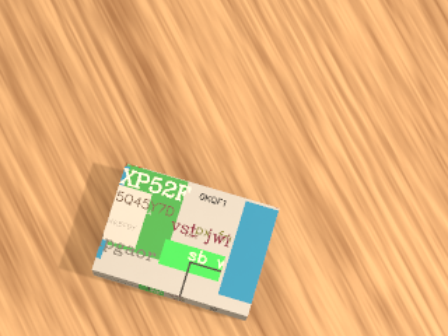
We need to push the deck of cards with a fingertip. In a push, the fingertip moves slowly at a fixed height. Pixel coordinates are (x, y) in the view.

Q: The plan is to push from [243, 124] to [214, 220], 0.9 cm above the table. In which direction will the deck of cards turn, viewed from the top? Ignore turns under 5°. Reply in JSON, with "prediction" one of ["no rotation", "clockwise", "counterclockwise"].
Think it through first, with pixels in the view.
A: In the view, it goes mostly down.
The center of mass is at [185, 242].
The push's line passes right of the center of mass.
Pushing down, right of the center of mass, turns it clockwise.
Answer: {"prediction": "clockwise"}
